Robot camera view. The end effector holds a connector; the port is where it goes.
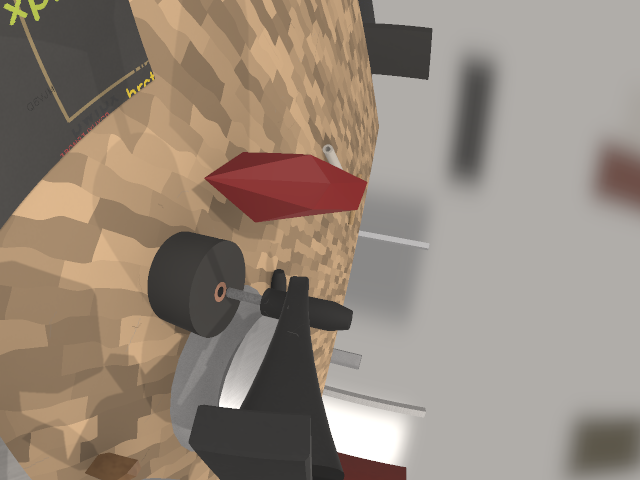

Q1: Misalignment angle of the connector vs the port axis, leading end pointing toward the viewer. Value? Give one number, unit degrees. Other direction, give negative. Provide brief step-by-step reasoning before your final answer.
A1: If it were straight, the connector would be seen about 61° from end-on
It's seen about 59° from end-on
Its back end leans 61 - 59 = 2° toward the viewer, so its leading end points away from the viewer
Answer: -2
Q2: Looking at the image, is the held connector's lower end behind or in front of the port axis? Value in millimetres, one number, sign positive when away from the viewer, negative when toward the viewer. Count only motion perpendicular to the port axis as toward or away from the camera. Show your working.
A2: Leading end at (227, 292), port at (220, 291)
Gap along the axis ≈ 1.1 mm
Pushed straight in, it lands at (225, 291)
Its miss has a component of 4.7 px away from the viewer
Scale that way ≈ 1.24 px/mm
Offset = 4.7 / 1.24 = 3.8 mm
Answer: 3.8
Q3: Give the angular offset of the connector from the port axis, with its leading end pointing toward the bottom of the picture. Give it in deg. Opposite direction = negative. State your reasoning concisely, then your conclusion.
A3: Leading end at (227, 292)
50 mm back along its center line: (348, 319)
If it were straight, that would be at (347, 324)
The difference has a component of 4.3 px toward the top of the picture
At about 2.78 px/mm, that's 4.3 / 2.78 = 1.5 mm
Its back end leans asin(1.5 / 50) = 2° that way, so its leading end points toward the bottom of the picture
Answer: 2
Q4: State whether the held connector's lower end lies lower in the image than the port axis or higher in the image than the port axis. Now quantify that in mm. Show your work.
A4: Leading end at (227, 292), port at (220, 291)
Gap along the axis ≈ 1.1 mm
Pushed straight in, it lands at (225, 291)
Its miss has a component of 1.9 px toward the top of the picture
Scale that way ≈ 2.46 px/mm
Offset = 1.9 / 2.46 = 0.8 mm
Answer: higher, 0.8 mm
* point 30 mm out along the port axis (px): (289, 311)
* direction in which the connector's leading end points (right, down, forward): [-0.95, -0.14, 0.27]
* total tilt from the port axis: 3 deg
